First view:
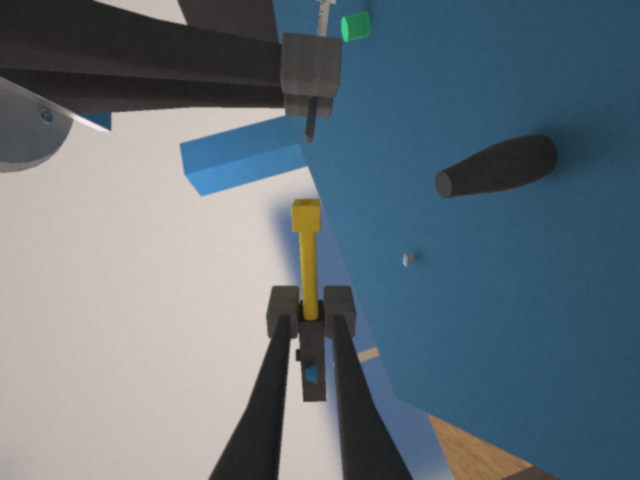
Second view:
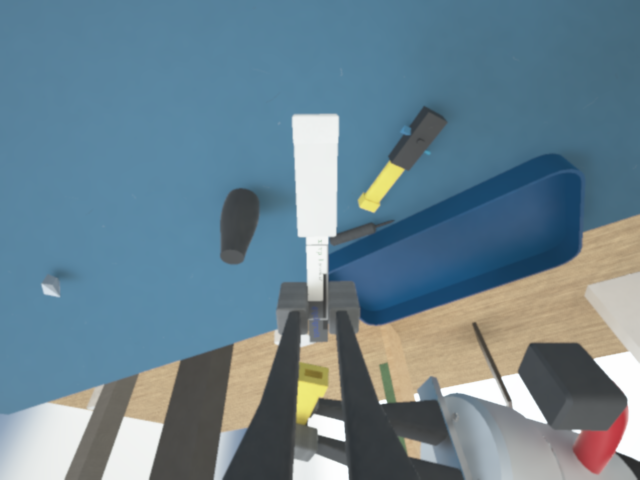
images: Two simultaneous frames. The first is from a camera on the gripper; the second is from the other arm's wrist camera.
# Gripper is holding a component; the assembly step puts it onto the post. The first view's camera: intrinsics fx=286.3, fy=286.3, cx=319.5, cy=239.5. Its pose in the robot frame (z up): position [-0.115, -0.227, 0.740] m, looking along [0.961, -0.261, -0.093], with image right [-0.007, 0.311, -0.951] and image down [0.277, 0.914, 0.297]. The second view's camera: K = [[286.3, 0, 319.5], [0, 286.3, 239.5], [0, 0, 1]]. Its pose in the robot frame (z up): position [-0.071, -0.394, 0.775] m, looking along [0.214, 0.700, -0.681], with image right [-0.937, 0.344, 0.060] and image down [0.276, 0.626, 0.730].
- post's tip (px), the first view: [308, 139]
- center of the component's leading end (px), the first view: [306, 202]
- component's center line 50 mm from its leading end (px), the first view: [311, 324]
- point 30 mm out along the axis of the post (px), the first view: [298, 229]
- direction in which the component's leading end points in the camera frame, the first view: [-0.03, -0.94, -0.33]
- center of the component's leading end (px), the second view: [313, 373]
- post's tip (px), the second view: [318, 341]
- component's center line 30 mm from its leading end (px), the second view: [299, 407]
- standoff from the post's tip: 20.5 mm
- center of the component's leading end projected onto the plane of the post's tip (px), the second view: [312, 338]
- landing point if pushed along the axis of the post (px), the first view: [313, 142]
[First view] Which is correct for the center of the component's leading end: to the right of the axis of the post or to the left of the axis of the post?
right
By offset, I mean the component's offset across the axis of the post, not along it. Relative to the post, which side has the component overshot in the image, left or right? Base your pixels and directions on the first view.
Right
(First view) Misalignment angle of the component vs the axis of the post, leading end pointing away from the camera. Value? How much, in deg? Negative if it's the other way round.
-15
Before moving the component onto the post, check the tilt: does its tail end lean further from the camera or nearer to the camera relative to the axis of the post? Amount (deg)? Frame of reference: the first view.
further, 15 degrees
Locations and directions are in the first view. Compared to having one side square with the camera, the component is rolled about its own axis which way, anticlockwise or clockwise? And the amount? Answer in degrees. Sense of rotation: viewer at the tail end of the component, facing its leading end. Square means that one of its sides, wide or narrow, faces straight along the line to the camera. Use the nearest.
anticlockwise, 2 degrees
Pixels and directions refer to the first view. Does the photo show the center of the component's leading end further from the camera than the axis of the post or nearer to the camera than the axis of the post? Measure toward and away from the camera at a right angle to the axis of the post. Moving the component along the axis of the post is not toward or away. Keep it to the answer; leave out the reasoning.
further
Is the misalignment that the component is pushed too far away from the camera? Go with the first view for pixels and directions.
Yes
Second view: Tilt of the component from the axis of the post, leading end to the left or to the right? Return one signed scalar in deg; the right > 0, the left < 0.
15
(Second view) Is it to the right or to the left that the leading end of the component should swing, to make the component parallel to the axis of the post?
left
